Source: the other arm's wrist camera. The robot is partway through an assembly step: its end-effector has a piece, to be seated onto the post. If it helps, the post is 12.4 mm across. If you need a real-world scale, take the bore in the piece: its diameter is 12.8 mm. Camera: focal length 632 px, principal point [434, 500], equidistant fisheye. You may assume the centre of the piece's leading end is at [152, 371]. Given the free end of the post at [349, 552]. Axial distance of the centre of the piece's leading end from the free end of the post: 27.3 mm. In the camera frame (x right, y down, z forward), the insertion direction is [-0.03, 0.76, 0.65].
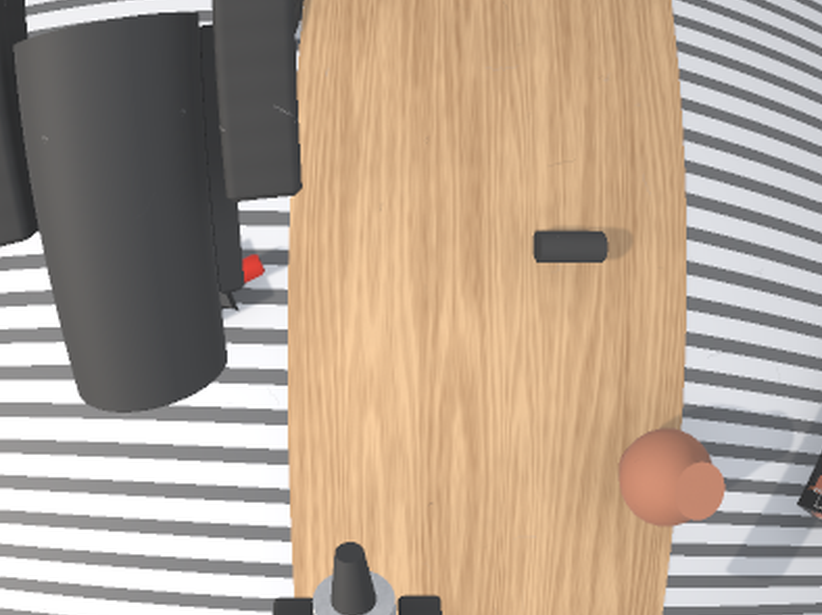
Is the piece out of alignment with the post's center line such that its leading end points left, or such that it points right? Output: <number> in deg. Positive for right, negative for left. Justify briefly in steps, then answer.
Leading end at [152, 371]
30 mm back along its center line: [108, 61]
If it were straight, that would be at [103, 62]
The difference has a component of 5.0 px right
At about 11.9 px/mm, that's 5.0 / 11.9 = 0.4 mm
Its rear end leans asin(0.4 / 30) = 1° that way, so its leading end points left
=> -1
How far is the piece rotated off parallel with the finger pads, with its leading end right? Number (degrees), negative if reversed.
-2
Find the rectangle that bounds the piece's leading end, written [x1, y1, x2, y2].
[78, 337, 228, 414]
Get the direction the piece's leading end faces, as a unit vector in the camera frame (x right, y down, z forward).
[-0.04, 0.76, 0.65]
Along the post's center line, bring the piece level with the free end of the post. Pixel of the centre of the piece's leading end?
[204, 566]
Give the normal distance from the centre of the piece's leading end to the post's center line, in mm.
18.3 mm
